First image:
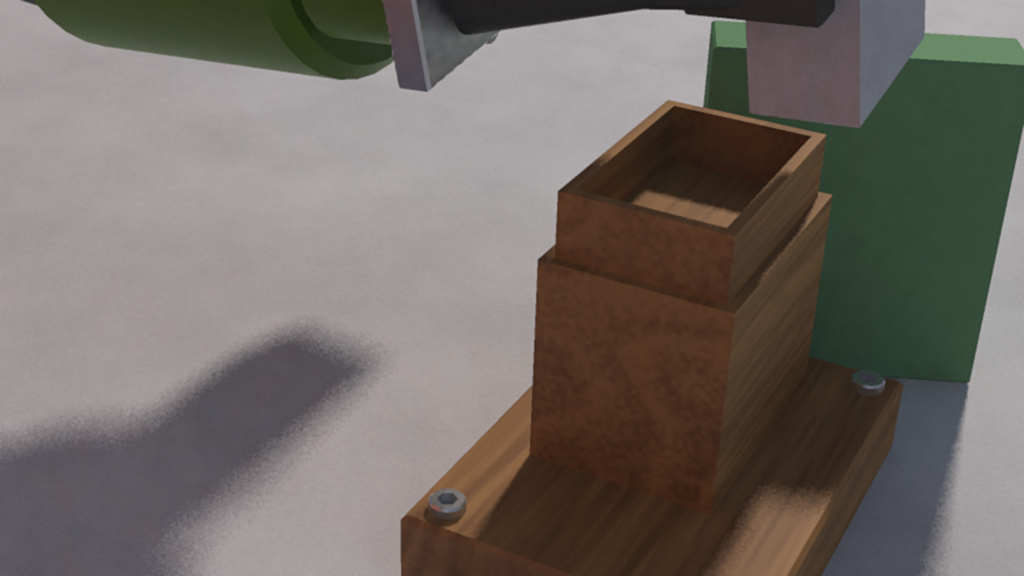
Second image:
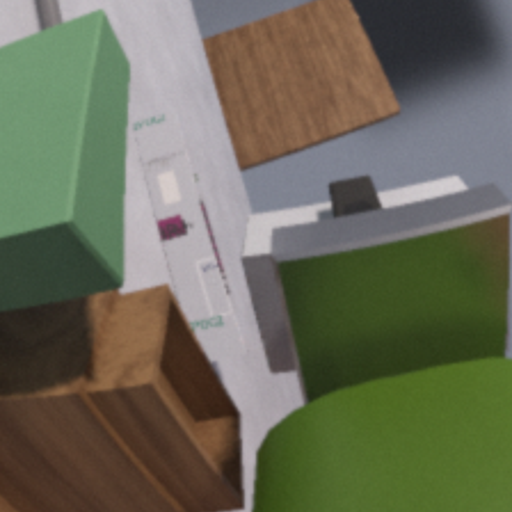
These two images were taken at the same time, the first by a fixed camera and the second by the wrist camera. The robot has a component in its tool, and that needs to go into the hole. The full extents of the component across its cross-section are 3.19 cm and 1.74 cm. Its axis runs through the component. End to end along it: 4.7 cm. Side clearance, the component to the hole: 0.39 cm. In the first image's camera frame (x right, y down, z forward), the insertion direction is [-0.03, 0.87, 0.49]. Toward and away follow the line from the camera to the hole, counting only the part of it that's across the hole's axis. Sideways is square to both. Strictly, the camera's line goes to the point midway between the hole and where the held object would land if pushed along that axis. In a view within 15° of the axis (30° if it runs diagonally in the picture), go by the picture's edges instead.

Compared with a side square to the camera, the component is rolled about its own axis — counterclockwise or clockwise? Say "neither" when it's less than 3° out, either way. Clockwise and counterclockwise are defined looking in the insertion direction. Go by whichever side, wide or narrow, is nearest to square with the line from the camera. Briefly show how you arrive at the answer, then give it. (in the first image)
Across its leading end, its midline runs from (789, 70) to (891, 81)
Square to the camera, that would run from (786, 77) to (893, 73)
So it's rolled about 19° clockwise
=> Clockwise
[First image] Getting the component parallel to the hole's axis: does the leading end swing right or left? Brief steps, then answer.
Leading end at (839, 75)
10 mm back along its center line: (839, 17)
If it were straight, that would be at (848, 14)
The difference has a component of 9.2 px left
At about 6.61 px/mm, that's 9.2 / 6.61 = 1.4 mm
Its back end leans asin(1.4 / 10) = 8° that way, so its leading end points right
=> Left
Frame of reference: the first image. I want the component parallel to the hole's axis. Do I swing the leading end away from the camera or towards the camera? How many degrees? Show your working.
If it were straight, the component would be seen about 70° from end-on
It's seen about 64° from end-on
Its back end leans 70 - 64 = 6° towards the camera, so its leading end points away from the camera
=> 6° towards
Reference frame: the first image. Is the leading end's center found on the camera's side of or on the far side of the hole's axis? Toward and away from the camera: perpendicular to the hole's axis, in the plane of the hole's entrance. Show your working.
The first image: leading end at (839, 75), hole at (698, 161)
The second image: leading end at (258, 296), hole at (205, 402)
Let g be the gap along the axis, d the offset away from the first image's camera, and s the offset to the right in the first image
s ≈ 20.6 mm
In the first image it looks 15.3 mm out along the axis: 0.91 g + 0.41 d - 0.02 s = 15.3
In the second image it looks 16.4 mm out along the axis: 0.96 g - 0.26 d + 0.13 s = 16.4
Solving: g = 15.4 mm, d = 4.1 mm
=> Far side
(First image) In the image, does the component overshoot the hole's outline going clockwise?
Yes.
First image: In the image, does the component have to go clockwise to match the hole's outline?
No.
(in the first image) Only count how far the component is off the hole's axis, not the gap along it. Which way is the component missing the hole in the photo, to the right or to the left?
It's missing it to the right.
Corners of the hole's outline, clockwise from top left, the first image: (574, 189), (674, 105), (811, 136), (727, 227)
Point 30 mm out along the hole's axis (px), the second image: (352, 362)
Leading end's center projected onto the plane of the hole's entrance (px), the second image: (191, 314)
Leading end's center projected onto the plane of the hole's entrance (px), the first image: (826, 165)
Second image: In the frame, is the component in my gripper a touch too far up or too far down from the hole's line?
up
